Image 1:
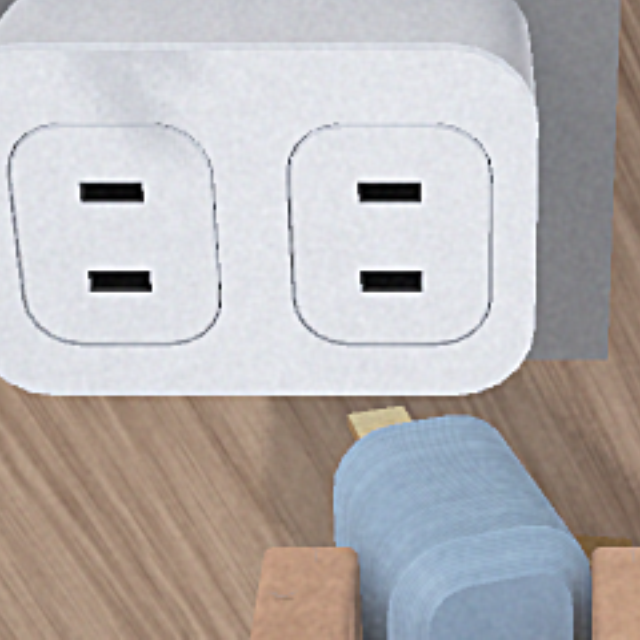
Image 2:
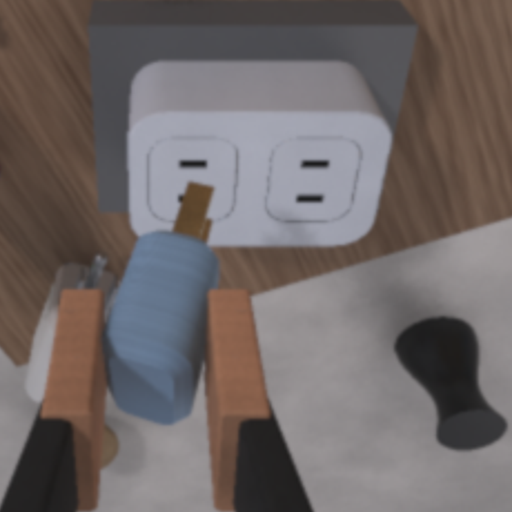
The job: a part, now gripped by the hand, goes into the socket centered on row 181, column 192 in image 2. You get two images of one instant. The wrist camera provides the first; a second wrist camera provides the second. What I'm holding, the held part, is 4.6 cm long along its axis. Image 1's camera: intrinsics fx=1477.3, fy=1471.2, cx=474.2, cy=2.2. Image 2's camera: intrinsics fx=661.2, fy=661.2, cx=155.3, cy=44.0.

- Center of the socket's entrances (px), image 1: (390,237)
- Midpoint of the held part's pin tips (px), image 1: (377,467)
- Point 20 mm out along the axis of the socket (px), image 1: (381,324)
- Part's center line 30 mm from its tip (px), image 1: (450,611)
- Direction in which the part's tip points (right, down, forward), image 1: [-0.29, -0.15, 0.94]
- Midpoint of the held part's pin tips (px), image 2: (201,201)
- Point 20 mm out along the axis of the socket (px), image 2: (196,233)
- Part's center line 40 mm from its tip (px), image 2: (152,361)
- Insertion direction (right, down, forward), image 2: [0.00, -0.49, 0.87]
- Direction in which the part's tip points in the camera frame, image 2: [0.29, -0.62, 0.73]
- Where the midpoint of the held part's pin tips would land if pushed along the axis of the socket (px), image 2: (195,137)
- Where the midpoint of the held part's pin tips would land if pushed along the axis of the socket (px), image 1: (389,344)

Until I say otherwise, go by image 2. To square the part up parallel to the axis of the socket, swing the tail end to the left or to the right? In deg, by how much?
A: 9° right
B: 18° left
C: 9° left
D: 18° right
D

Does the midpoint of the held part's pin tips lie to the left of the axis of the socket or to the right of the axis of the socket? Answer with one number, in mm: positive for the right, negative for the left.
2

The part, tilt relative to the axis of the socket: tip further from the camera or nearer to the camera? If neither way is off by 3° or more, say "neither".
Nearer

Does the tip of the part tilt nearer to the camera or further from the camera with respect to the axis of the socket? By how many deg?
Nearer, 9°

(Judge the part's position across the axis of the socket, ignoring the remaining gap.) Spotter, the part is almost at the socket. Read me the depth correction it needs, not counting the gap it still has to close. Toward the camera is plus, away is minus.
-15 mm
